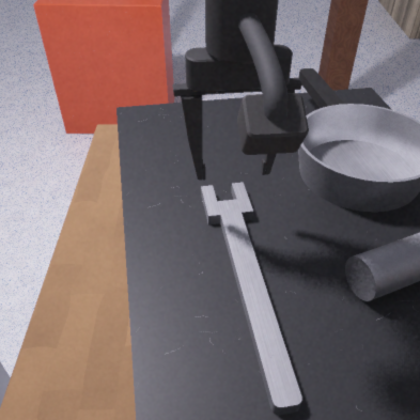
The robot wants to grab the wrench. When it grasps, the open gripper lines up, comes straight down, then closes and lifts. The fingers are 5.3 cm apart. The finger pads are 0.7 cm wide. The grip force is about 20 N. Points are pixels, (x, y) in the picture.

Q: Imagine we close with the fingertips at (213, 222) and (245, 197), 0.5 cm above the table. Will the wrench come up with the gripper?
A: No.
